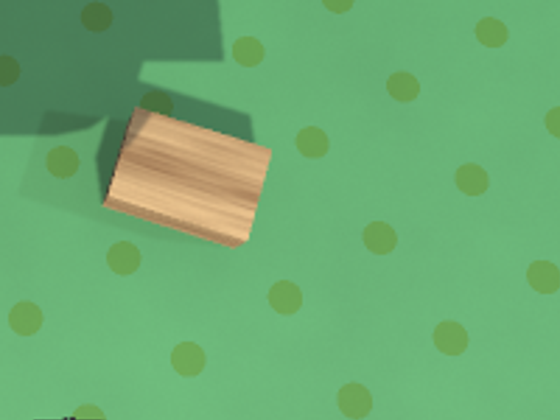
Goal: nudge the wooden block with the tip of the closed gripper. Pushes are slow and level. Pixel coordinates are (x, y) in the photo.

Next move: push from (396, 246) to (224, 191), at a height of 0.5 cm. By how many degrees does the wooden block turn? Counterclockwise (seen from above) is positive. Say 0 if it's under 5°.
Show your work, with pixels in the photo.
In the photo, it goes mostly left.
The center of mass is at (185, 178).
The push's line passes through the center of mass.
Pushing left, through the center of mass, slides it with almost no turn.
Answer: 0
